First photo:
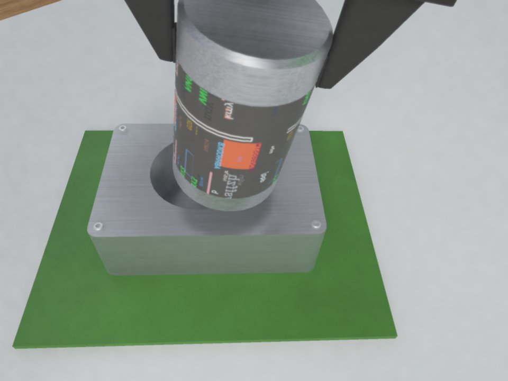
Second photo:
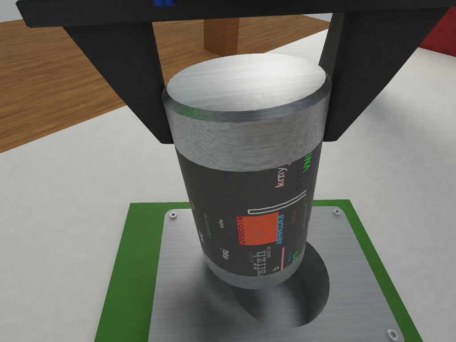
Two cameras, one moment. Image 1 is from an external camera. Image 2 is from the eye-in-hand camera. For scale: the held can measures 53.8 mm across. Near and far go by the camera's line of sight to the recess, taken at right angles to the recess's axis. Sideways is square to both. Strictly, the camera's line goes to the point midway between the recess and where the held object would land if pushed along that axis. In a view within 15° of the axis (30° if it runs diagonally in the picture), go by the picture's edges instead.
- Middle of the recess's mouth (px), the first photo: (200, 169)
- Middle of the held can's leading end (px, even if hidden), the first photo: (225, 168)
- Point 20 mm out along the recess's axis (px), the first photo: (198, 143)
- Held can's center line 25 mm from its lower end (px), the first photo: (232, 136)
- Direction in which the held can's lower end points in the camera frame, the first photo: [-0.18, 0.55, 0.81]
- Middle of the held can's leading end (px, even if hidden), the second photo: (252, 241)
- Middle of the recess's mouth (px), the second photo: (277, 270)
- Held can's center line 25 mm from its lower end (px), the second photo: (250, 210)
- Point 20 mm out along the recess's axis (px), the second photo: (285, 252)
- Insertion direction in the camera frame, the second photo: [-0.06, 0.72, 0.70]
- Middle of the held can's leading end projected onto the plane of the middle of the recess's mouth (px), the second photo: (249, 253)
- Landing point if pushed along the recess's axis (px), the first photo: (226, 184)

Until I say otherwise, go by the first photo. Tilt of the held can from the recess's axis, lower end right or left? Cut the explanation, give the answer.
Left

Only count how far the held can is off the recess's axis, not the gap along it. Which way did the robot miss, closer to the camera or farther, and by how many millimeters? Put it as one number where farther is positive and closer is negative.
-11.8 mm

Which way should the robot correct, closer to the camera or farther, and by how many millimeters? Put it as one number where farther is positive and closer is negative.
+11.8 mm

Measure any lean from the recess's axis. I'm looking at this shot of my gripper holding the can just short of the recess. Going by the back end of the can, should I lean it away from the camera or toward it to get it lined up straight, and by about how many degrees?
Away from the camera, 6°

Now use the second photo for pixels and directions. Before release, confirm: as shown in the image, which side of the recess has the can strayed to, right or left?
Left

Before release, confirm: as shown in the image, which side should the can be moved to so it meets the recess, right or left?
Right
